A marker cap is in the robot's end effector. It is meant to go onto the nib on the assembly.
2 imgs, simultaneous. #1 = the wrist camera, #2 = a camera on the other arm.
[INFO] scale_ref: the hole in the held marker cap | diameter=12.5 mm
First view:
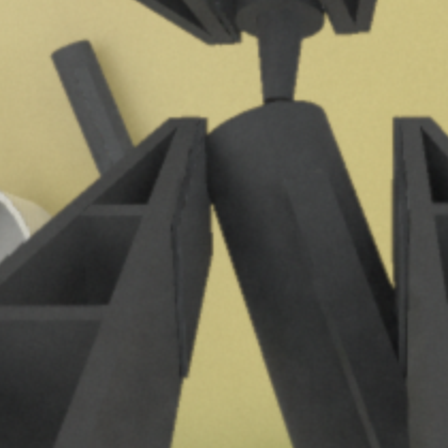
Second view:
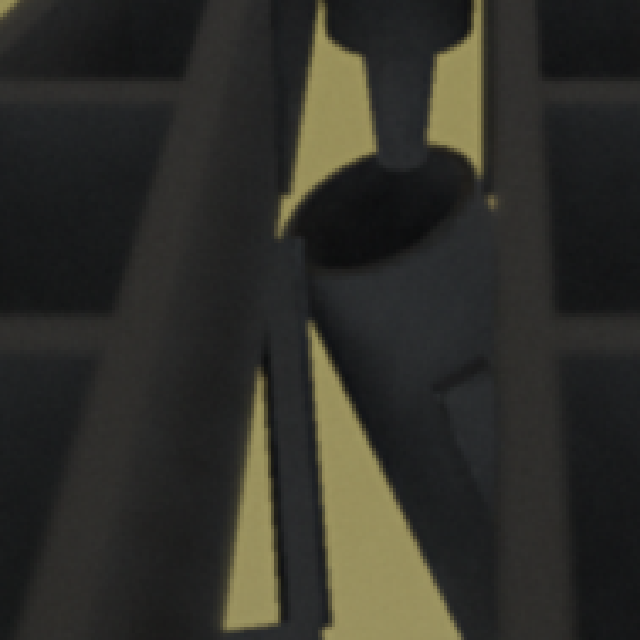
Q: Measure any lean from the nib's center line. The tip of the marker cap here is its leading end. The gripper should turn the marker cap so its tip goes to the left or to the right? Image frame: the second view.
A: So the tip goes to the right.
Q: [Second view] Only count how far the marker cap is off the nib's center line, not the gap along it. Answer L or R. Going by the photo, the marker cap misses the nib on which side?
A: L
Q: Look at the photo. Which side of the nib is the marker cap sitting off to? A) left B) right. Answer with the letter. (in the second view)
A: A
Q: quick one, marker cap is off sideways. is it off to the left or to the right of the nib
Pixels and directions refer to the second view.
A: to the left
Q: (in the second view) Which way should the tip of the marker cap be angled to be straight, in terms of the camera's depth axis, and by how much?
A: Away from the camera, 2.4°
